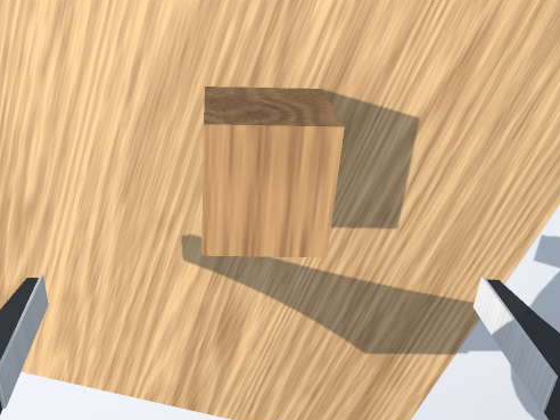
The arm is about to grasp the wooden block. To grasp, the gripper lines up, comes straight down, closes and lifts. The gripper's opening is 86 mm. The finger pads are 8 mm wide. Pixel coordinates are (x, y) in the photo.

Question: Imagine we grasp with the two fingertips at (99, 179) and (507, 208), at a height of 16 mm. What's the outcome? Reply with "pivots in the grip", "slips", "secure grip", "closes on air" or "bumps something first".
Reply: secure grip
